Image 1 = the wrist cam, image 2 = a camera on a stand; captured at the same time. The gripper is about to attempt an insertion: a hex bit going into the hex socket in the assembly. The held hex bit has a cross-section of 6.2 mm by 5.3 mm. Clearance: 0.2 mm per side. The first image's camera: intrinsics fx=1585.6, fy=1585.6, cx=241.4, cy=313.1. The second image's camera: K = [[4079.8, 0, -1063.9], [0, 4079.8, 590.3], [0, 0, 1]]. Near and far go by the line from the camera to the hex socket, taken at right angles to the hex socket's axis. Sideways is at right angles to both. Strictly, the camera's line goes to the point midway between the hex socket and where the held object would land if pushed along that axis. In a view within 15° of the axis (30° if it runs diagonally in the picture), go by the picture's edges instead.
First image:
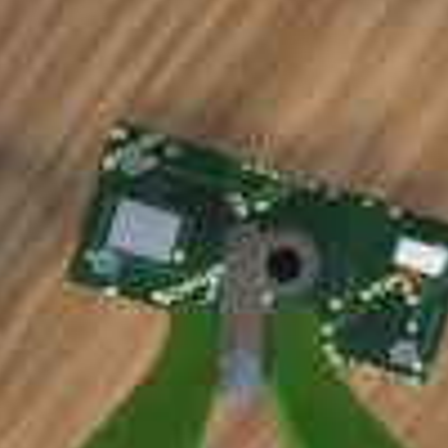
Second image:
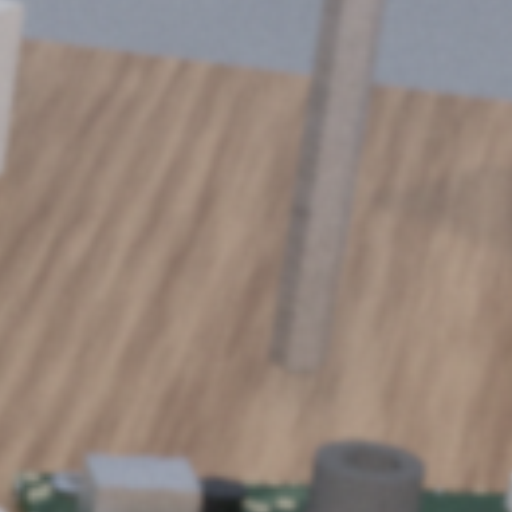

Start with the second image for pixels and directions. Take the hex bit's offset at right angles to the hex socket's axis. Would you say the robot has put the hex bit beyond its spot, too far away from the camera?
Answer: Yes
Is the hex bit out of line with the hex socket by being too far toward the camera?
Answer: No
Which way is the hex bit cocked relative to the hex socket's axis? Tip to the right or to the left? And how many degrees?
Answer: 0°
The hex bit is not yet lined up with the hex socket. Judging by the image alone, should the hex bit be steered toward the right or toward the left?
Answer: Toward the right
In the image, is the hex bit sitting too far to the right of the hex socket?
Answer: No
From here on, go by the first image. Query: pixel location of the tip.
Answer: (245, 238)
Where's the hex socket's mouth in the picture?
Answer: (284, 265)
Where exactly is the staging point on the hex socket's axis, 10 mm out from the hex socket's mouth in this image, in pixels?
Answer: (286, 278)
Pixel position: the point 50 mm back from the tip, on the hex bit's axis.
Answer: (242, 312)
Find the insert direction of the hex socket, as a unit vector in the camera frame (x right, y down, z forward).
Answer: [0.00, -0.24, 0.97]
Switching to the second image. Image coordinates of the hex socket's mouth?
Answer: (370, 460)
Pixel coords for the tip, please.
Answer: (296, 364)
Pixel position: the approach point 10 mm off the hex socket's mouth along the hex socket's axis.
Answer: (385, 373)
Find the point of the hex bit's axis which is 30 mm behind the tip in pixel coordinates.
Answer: (339, 92)
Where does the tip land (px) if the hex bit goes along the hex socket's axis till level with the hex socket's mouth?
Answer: (283, 442)
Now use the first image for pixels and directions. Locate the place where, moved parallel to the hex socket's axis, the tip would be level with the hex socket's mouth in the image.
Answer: (245, 227)
